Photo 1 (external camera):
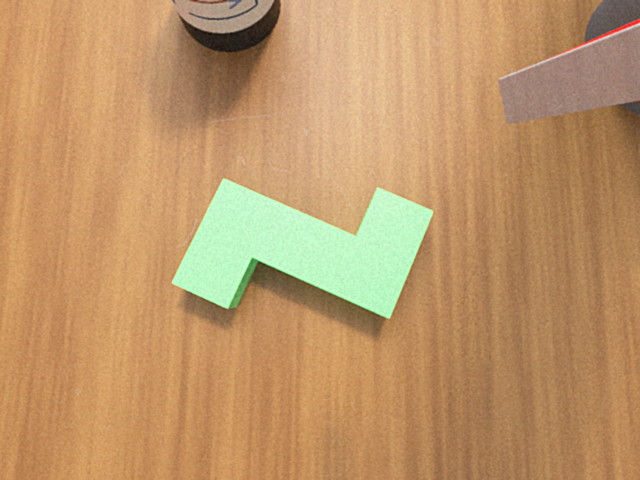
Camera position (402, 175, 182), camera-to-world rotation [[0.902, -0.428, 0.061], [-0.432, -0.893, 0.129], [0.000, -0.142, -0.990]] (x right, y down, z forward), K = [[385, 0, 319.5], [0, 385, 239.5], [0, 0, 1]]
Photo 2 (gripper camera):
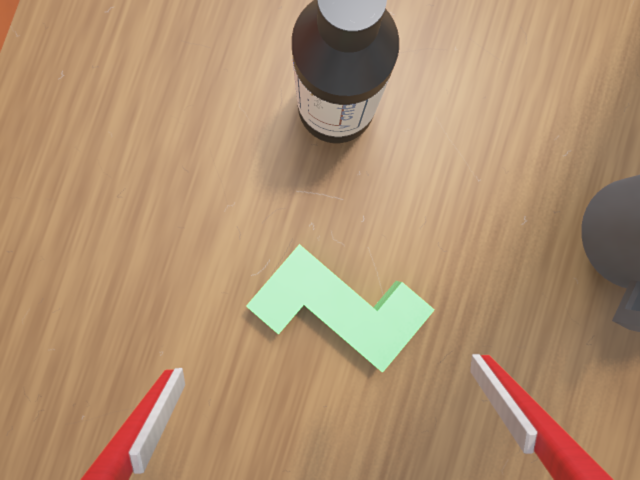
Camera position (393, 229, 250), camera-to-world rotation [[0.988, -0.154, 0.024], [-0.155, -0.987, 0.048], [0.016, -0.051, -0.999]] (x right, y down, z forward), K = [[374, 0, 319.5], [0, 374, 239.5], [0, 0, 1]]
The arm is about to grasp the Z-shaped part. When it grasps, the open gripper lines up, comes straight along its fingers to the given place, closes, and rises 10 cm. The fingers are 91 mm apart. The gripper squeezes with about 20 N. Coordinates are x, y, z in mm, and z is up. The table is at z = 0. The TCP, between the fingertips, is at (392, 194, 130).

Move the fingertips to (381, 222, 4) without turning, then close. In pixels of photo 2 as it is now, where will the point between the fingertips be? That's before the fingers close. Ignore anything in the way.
(297, 272)

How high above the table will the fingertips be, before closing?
4 mm

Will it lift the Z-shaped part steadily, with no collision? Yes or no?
No
